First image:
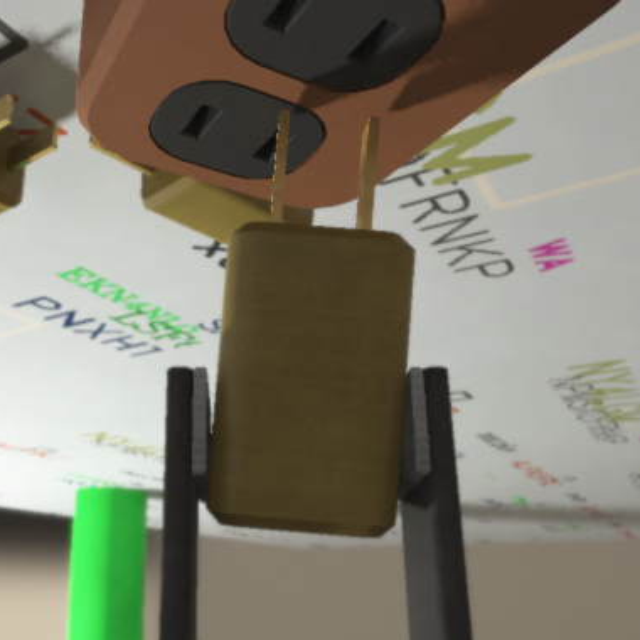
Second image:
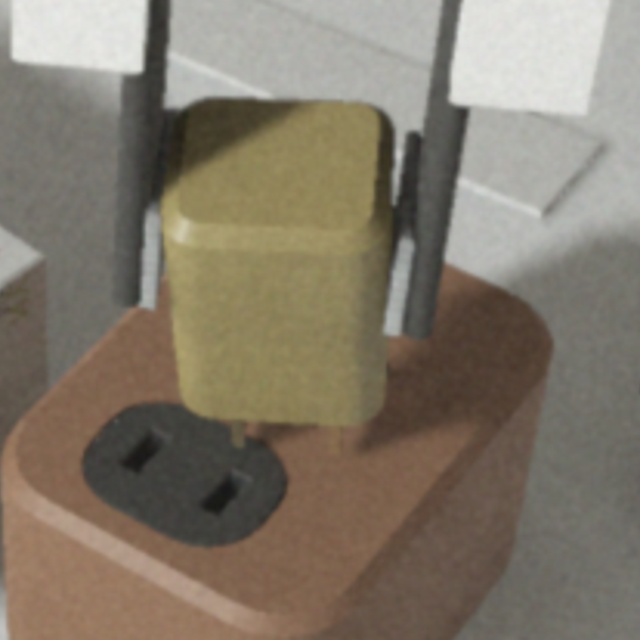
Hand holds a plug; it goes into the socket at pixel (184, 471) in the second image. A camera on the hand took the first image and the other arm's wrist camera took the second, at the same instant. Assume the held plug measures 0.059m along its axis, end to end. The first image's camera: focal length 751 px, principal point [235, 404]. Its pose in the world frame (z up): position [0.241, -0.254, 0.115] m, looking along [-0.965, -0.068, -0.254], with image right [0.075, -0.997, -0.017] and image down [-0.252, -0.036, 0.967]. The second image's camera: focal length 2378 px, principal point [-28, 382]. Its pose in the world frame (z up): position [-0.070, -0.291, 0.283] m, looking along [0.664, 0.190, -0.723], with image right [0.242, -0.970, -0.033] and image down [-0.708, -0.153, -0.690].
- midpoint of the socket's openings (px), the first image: [237, 135]
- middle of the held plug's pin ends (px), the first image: [327, 121]
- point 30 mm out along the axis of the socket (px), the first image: [234, 316]
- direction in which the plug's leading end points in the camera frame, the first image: [0.08, -1.00, 0.05]
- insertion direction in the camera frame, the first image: [0.02, -0.97, 0.25]
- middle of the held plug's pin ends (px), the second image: [288, 430]
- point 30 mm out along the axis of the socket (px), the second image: [192, 309]
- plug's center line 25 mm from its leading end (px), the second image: [284, 327]
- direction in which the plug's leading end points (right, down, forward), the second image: [0.13, 0.53, 0.84]
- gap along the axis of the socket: 2 mm
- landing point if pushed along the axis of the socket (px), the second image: [287, 442]
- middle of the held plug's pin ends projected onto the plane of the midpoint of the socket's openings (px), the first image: [327, 107]
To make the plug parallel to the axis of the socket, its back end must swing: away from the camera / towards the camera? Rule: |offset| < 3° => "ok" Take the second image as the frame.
away
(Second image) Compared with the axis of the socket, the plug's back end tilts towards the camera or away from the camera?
towards
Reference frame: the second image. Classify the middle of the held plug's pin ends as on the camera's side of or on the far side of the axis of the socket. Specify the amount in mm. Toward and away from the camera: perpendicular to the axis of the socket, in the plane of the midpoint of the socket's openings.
6 mm to the far side
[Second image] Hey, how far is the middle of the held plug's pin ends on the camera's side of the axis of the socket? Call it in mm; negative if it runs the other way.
-6
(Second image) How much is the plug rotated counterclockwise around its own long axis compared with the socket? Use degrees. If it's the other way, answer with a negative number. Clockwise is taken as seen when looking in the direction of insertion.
28
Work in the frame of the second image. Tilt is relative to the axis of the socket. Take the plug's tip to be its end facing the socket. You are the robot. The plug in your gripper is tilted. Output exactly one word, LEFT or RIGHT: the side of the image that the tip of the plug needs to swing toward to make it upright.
LEFT
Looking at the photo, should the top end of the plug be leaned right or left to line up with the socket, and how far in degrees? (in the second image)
Right, 4°
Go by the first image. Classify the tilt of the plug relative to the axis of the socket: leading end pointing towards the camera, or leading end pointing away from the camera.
towards
